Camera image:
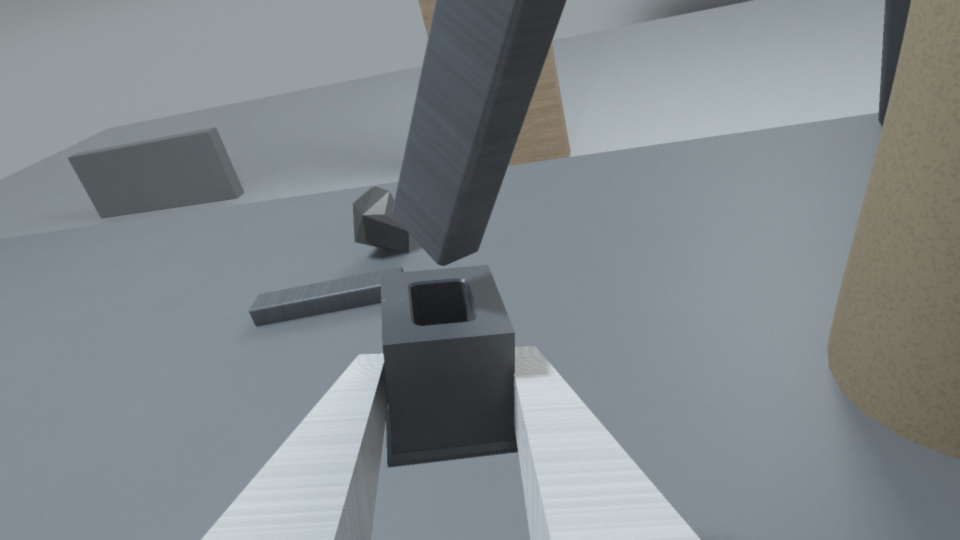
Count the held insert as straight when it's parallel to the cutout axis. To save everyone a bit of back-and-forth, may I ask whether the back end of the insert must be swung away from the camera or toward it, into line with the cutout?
Away

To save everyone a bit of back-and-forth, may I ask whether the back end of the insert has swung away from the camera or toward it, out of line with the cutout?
Toward

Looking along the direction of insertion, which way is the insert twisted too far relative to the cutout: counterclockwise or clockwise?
counterclockwise

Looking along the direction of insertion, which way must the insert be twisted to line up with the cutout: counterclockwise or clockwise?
clockwise

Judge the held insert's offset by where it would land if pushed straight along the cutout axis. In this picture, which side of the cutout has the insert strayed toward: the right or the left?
It has strayed toward the left.

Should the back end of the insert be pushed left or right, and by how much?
Left, 14°

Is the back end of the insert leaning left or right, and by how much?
Right, 14°

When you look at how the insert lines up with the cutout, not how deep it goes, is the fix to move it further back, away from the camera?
No
